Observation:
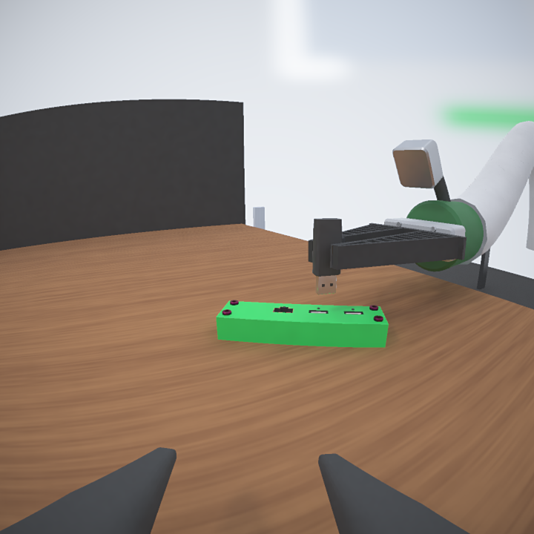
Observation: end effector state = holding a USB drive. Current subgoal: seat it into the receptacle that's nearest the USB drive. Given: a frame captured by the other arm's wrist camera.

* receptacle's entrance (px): (318, 311)
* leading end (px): (325, 292)
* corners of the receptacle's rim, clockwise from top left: (308, 309), (328, 310), (328, 313), (308, 312)
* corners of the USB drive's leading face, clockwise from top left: (315, 292), (333, 290), (336, 293), (317, 294)
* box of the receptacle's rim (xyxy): [308, 309, 328, 313]
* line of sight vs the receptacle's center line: 67 degrees
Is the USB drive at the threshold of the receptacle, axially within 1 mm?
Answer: no
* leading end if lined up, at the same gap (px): (319, 291)
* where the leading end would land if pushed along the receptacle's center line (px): (324, 313)
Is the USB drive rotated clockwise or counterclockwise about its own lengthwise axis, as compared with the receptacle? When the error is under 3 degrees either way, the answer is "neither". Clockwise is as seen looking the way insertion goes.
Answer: counterclockwise
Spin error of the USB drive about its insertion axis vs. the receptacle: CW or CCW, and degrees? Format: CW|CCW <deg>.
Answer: CCW 21
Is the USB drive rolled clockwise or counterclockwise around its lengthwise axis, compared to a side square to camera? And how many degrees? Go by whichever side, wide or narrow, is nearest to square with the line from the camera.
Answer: counterclockwise, 23 degrees
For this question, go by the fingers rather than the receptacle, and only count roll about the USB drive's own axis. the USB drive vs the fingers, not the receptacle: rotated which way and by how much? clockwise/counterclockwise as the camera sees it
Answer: clockwise, 22°
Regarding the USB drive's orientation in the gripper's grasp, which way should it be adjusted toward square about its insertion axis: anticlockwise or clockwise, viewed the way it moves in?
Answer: Anticlockwise
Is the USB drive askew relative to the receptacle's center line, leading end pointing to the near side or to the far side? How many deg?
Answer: 0 degrees
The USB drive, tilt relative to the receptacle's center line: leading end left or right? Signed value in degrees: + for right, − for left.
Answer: 0
